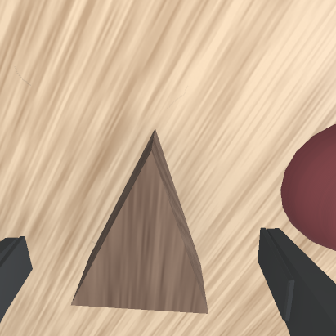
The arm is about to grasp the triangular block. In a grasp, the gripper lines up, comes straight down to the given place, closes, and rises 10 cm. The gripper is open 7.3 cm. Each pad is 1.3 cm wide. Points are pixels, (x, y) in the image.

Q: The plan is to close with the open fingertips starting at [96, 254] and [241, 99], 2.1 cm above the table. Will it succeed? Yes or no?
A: No
